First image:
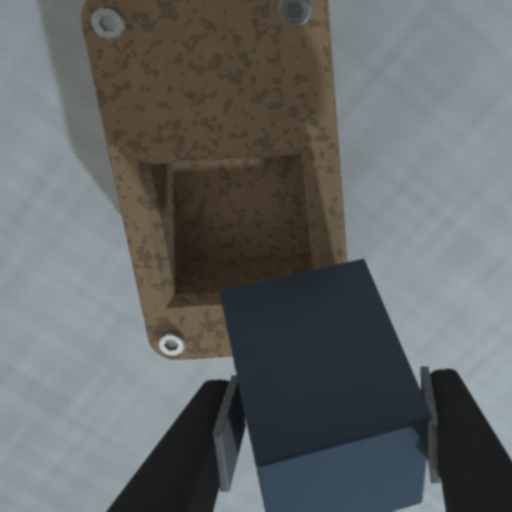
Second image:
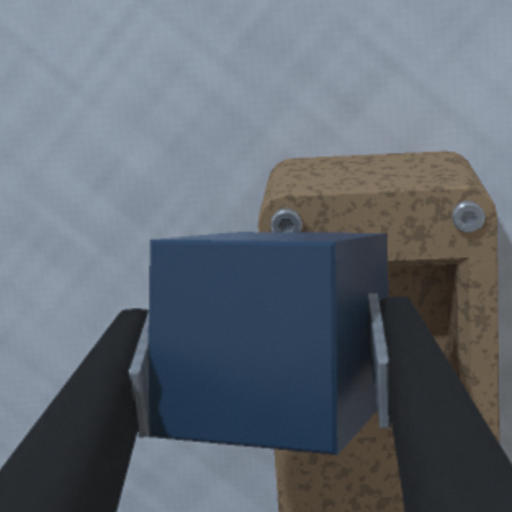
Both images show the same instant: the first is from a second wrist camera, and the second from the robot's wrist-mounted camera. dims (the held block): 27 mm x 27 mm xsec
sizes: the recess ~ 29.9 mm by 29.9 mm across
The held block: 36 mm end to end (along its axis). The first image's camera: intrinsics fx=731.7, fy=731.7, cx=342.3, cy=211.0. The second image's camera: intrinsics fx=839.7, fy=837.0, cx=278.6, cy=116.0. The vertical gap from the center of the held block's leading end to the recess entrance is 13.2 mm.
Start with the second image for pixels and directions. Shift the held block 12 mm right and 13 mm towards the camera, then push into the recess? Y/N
No. That move goes the wrong way. Swing the held block's tail end 14 degrees right and 18 degrees away from the camera, pivoting on its leading end. Shift the held block 12 mm right and 13 mm away from the camera. Then guide it straight in.
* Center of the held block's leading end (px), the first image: (297, 319)
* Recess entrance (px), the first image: (234, 231)
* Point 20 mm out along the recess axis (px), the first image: (220, 280)
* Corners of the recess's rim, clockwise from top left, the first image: (148, 167), (300, 157), (313, 290), (173, 299)
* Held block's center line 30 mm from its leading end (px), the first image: (338, 455)
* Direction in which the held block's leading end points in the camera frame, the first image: [-0.27, -0.64, 0.72]
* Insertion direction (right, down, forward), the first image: [-0.01, -0.41, 0.91]
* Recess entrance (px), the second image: (380, 344)
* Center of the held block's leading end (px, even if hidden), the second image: (312, 310)
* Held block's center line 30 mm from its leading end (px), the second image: (252, 336)
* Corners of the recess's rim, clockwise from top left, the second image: (298, 273), (458, 268), (461, 413), (307, 416)
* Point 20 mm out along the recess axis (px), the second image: (387, 400)
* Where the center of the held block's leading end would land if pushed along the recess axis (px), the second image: (313, 280)
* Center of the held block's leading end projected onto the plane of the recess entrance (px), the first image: (300, 285)
